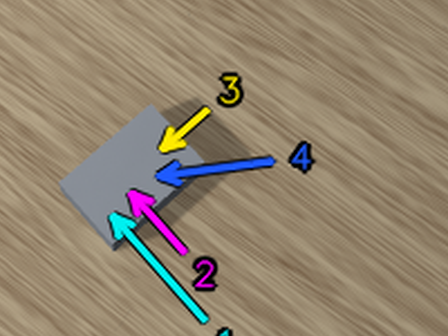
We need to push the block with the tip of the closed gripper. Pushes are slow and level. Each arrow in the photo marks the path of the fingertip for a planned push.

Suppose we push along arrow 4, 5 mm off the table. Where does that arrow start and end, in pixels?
From (271, 161) to (160, 175)

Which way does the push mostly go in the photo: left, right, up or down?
left

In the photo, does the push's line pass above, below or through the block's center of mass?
Through it

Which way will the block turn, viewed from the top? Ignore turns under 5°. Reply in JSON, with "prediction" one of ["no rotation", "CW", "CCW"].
{"prediction": "no rotation"}
